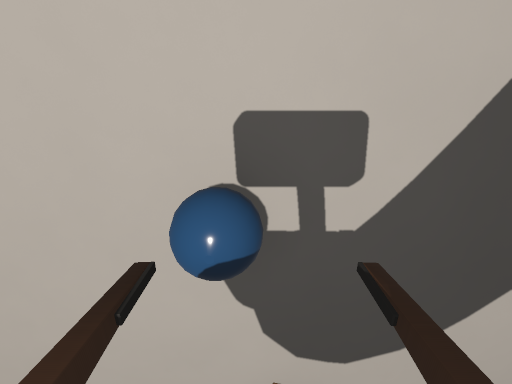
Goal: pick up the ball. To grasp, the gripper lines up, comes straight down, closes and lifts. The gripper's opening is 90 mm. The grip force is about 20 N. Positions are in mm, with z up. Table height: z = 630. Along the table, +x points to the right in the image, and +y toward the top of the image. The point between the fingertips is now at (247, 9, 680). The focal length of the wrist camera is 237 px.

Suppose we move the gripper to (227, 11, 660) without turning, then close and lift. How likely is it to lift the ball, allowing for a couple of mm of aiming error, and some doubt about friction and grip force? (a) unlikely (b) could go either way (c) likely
c

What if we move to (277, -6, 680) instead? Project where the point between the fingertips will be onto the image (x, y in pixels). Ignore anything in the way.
(320, 292)

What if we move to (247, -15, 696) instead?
(256, 338)
